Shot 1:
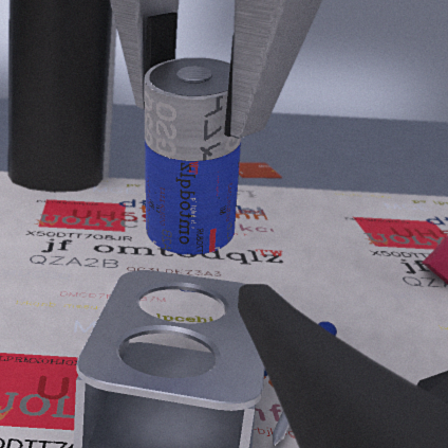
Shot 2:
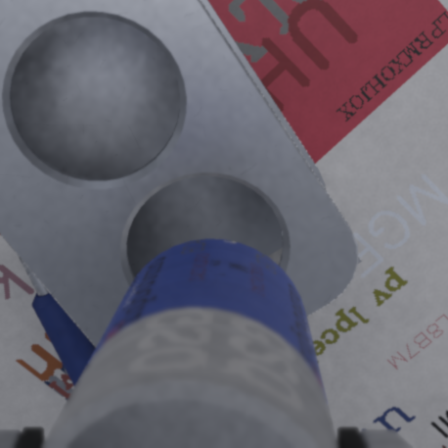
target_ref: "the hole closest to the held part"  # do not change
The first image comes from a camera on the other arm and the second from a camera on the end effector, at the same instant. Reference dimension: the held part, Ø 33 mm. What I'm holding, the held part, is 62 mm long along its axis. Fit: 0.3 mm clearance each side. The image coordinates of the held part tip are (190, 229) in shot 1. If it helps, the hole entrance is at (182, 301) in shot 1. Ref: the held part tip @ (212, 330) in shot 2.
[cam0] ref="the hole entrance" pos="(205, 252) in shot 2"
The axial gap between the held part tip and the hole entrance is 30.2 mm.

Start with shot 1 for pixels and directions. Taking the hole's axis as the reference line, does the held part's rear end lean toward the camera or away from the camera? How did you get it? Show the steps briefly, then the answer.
If it were straight, the held part would be seen about 70° from end-on
It's seen about 55° from end-on
Its rear end leans 70 - 55 = 15° toward the camera, so its tip points away from the camera
=> toward
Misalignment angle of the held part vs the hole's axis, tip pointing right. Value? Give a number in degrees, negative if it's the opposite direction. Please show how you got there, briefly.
Tip at (190, 229)
50 mm back along its center line: (193, 107)
If it were straight, that would be at (203, 96)
The difference has a component of 8.5 px left
At about 2.93 px/mm, that's 8.5 / 2.93 = 2.9 mm
Its rear end leans asin(2.9 / 50) = 3° that way, so its tip points right
=> +3
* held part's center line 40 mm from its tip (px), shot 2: (198, 441)
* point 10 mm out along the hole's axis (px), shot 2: (208, 275)
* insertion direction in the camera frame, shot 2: [-0.03, -0.34, 0.94]
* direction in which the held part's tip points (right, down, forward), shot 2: [0.07, -0.11, 0.99]
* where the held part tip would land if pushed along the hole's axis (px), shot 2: (203, 252)
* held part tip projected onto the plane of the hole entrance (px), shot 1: (182, 301)
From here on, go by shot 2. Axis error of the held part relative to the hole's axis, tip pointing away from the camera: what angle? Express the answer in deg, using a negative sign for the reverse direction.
+14
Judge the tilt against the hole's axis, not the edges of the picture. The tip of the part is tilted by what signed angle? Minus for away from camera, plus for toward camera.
-14°
